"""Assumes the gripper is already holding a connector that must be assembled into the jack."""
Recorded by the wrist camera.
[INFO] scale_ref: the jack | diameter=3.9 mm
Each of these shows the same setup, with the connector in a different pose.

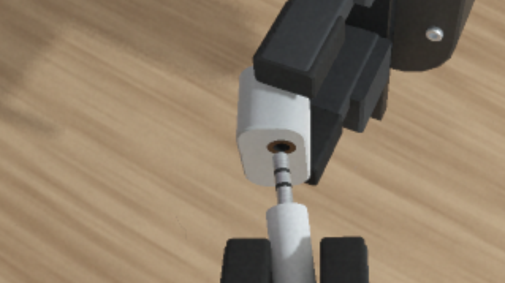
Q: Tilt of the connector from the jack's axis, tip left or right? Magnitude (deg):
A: 7° left

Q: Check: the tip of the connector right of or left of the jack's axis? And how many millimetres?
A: 0.3 mm left

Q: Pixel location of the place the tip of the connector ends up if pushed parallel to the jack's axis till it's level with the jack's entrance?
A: (280, 144)

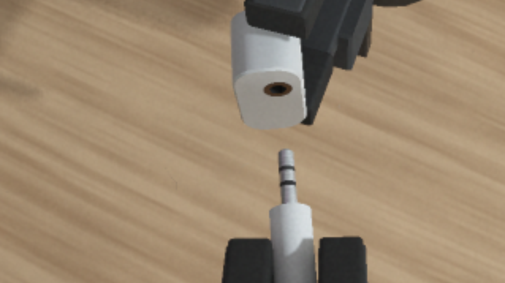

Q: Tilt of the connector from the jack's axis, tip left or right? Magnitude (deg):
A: 0°

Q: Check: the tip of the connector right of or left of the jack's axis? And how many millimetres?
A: 0.7 mm right

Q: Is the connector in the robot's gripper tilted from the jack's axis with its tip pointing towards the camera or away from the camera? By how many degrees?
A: 0°

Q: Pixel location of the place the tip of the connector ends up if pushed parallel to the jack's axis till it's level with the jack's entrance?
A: (281, 91)

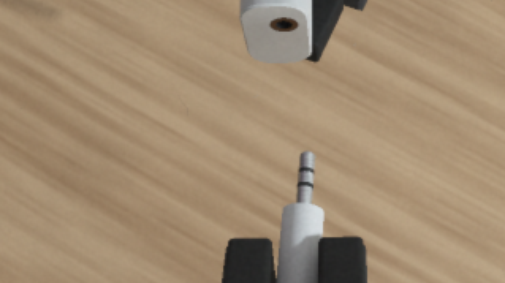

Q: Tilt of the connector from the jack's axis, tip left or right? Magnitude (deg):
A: 4° right

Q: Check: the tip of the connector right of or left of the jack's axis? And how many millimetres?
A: 5.4 mm right

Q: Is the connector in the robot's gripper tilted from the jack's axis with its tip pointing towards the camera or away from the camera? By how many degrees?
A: 8° away

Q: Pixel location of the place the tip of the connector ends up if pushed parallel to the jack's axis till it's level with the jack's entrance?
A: (307, 34)

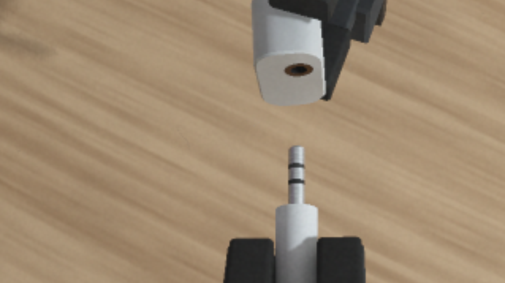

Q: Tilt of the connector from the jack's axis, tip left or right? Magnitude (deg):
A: 4° right

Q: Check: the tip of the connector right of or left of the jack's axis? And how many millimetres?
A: 1.7 mm left

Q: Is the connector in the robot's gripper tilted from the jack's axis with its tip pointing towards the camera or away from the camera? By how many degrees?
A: 0°

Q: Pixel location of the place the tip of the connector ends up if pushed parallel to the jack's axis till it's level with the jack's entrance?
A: (291, 66)

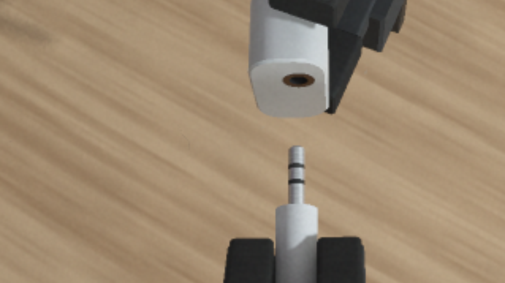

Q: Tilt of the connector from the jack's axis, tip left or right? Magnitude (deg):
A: 0°

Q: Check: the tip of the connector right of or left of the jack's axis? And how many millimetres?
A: 0.4 mm left

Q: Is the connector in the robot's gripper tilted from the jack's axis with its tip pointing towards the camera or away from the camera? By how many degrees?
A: 0°

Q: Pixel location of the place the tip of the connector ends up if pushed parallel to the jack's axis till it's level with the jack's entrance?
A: (296, 110)

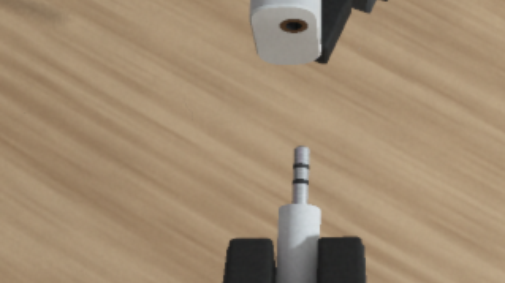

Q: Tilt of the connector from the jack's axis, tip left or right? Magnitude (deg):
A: 2° right

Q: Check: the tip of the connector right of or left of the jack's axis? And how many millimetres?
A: 1.9 mm right

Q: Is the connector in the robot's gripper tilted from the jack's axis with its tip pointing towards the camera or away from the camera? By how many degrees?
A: 0°

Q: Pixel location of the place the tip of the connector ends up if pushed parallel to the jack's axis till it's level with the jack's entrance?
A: (302, 29)

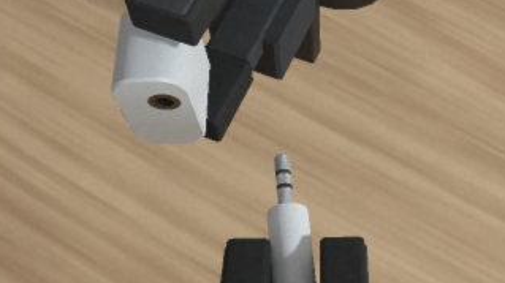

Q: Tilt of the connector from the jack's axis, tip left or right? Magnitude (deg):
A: 5° left

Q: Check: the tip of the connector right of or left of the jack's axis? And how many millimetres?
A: 24.8 mm right

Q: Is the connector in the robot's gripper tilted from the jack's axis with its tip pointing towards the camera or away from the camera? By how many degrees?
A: 8° away

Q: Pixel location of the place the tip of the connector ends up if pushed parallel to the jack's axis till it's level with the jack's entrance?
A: (281, 155)
